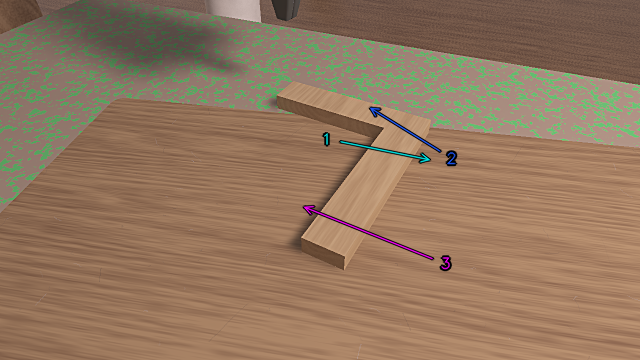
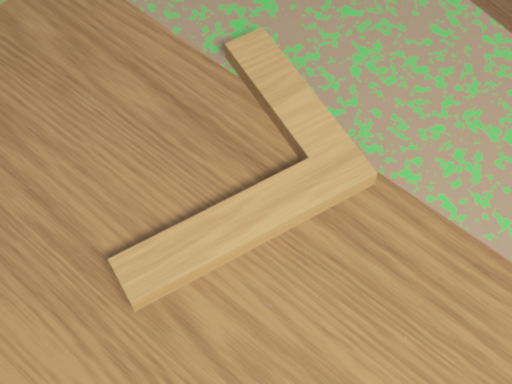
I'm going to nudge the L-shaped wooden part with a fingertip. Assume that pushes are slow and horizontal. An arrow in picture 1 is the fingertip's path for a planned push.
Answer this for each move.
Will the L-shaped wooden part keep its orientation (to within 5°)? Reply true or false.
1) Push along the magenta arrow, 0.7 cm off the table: false
